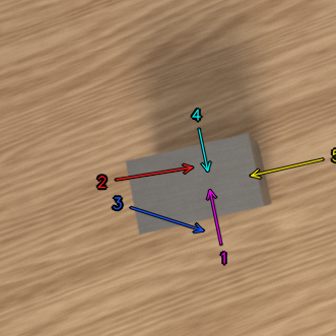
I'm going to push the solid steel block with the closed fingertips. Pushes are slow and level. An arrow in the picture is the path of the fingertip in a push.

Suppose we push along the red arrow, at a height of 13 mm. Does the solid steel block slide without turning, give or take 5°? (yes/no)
no
